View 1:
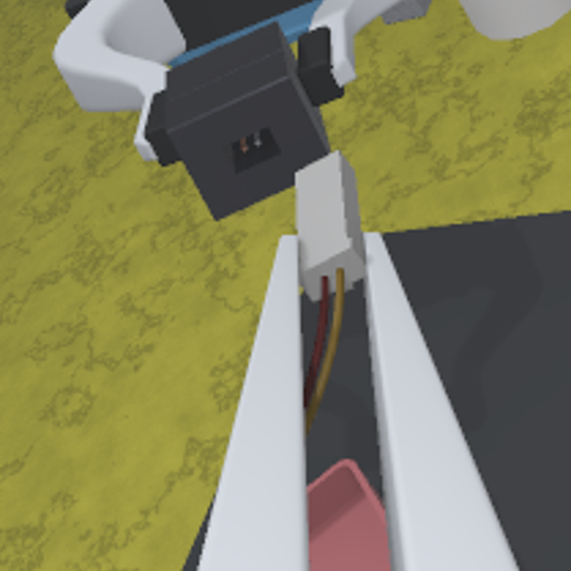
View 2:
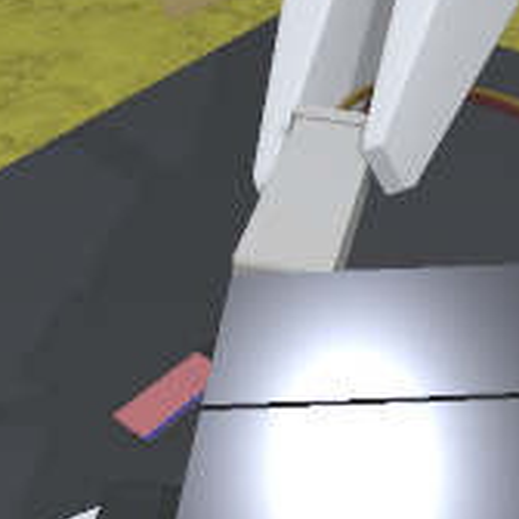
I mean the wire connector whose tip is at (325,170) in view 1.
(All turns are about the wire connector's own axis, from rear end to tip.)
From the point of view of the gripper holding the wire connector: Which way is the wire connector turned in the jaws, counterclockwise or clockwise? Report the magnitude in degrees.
31.2 degrees counterclockwise
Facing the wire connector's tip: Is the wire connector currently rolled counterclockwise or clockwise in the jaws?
Clockwise
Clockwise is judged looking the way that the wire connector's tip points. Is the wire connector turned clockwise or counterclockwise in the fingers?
Counterclockwise
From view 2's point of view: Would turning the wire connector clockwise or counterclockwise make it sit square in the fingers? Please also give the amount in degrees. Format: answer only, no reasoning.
31.2 degrees counterclockwise
